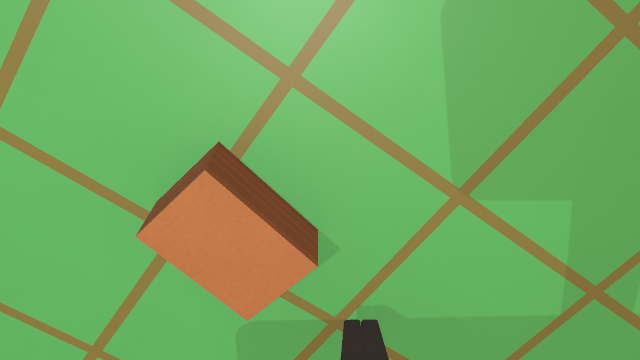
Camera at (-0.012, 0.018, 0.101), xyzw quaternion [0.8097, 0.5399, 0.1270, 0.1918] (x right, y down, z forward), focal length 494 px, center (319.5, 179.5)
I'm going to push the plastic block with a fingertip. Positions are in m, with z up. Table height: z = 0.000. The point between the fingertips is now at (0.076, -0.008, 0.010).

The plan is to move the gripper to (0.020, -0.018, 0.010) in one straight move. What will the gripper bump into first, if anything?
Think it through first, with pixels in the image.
Path of the gripper's tip: (360, 344) to (218, 170)
Height above the table: 0.010 m to 0.010 m
After 0.019 m, a finger hits the plastic block at (298, 280).
Answer: The plastic block

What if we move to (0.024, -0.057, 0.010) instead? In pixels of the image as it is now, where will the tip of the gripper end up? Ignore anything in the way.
(70, 247)

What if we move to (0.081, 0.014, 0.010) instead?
(450, 333)
